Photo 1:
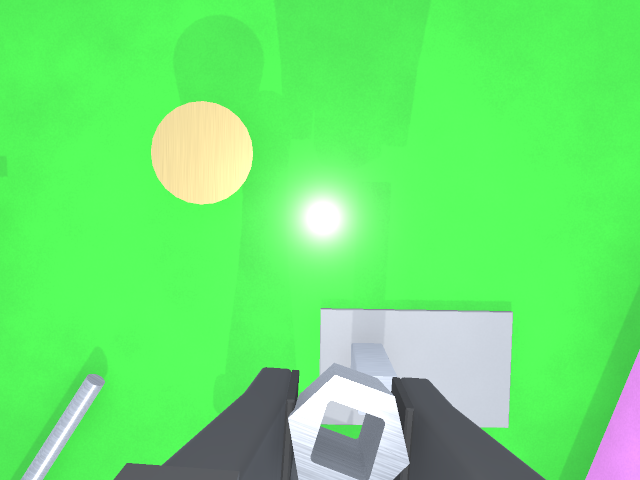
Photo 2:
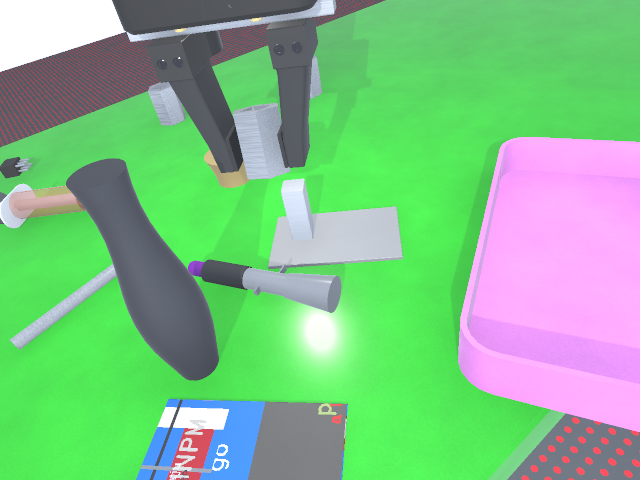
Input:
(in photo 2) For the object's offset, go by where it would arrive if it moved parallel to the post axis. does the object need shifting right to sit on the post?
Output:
yes
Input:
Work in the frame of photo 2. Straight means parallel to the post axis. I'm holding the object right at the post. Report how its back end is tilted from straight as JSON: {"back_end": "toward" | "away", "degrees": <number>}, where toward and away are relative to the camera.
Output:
{"back_end": "away", "degrees": 15}
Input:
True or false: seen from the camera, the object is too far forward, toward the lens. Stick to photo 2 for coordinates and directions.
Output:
False
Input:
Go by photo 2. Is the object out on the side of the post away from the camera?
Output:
Yes
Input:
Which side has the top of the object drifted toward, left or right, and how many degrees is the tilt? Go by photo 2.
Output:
Right, 2°
